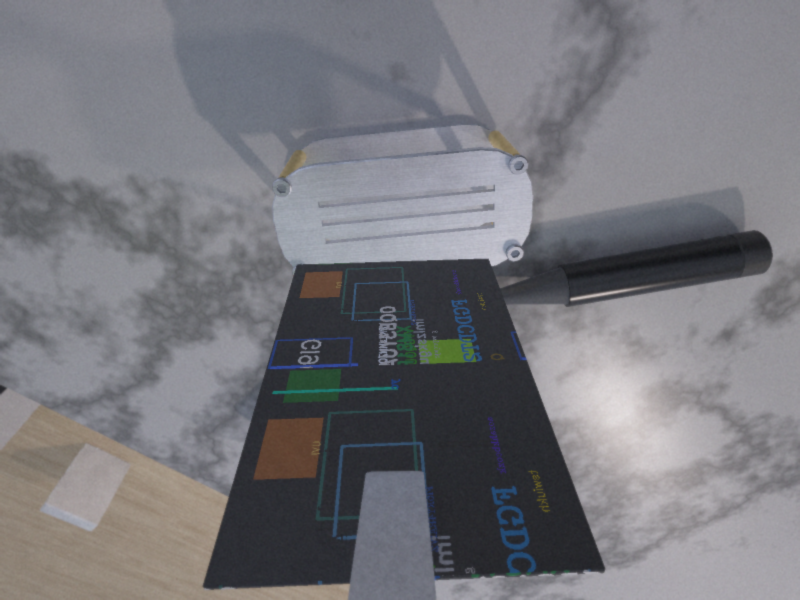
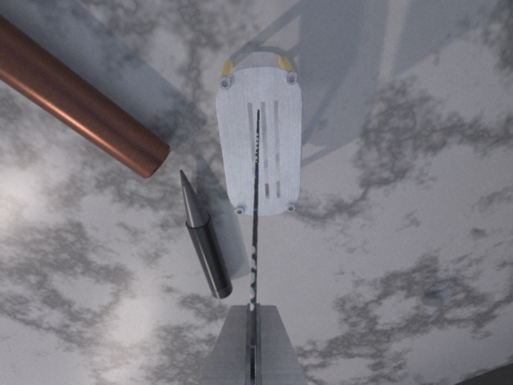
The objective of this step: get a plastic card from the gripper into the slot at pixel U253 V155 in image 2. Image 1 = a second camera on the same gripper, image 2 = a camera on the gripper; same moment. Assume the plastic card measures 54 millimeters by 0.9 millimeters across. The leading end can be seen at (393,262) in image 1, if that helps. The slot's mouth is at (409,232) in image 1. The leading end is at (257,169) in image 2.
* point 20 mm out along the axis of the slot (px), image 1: (412,260)
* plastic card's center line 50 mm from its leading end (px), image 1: (397,388)
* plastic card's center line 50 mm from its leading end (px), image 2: (255,251)
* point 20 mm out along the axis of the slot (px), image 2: (254,176)
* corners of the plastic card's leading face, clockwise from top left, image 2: (257,112), (259,112), (258,214), (256,214)
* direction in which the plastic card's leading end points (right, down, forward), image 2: [0.02, -0.57, 0.82]
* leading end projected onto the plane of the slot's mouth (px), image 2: (256,145)
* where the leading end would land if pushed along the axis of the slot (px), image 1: (391,229)
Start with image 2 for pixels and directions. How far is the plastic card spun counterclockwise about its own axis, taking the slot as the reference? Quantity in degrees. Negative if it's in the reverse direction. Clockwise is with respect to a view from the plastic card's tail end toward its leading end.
-4
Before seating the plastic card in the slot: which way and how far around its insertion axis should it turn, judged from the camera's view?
counterclockwise 4°
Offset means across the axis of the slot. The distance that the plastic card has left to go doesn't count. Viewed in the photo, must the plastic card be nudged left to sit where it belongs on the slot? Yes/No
Yes
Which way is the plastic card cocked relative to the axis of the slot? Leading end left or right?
right
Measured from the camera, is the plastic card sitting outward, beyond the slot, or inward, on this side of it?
Inward
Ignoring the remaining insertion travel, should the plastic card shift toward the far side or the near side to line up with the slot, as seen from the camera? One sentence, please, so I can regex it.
It should shift toward the far side.
